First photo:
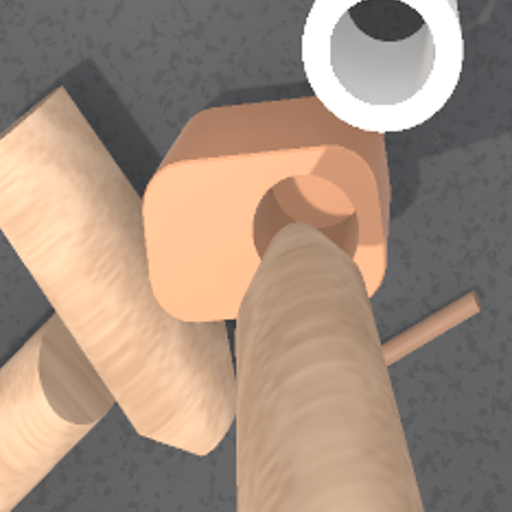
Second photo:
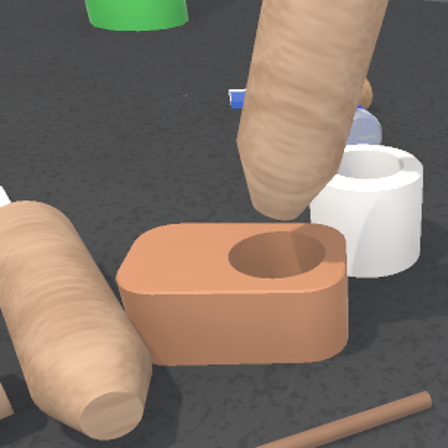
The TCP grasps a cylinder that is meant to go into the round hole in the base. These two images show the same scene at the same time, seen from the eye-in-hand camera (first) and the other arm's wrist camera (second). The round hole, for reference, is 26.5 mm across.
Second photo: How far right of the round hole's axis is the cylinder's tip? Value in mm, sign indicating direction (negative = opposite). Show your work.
Tip at (275, 207), round hole at (277, 253)
Gap along the axis ≈ 11.8 mm
Pushed straight in, it lands at (280, 246)
Its miss has a component of 3.3 px right
Scale that way ≈ 3.65 px/mm
Offset = 3.3 / 3.65 = 0.9 mm
So: 0.9
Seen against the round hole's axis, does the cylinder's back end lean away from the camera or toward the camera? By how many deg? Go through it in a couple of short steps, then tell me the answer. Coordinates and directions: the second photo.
If it were straight, the cylinder would be seen about 65° from end-on
It's seen about 62° from end-on
Its back end leans 65 - 62 = 3° toward the camera, so its tip points away from the camera
So: toward, 3°
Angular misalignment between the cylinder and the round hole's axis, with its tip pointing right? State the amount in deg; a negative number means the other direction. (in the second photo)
-17
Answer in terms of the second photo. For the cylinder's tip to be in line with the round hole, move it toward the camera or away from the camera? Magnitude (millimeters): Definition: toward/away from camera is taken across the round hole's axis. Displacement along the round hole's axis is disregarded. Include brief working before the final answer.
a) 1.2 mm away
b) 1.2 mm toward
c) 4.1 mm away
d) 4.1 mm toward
The second photo: tip at (275, 207), round hole at (277, 253)
The first photo: tip at (294, 252), round hole at (305, 230)
Let g be the gap along the axis, d the offset away from the second photo's camera, and s the offset to the right in the second photo
s ≈ 0.9 mm
In the second photo it looks 12.3 mm out along the axis: 0.88 g + 0.48 d = 12.3
In the first photo it looks 4.1 mm out along the axis: 0.62 g - 0.69 d - 0.38 s = 4.1
Solving: g = 11.7 mm, d = 4.1 mm
So: d
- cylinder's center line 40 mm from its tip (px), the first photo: (320, 446)
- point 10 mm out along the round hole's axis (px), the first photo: (297, 265)
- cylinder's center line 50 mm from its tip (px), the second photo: (322, 13)
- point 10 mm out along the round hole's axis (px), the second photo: (273, 220)
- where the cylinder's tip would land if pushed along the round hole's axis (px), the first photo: (304, 212)
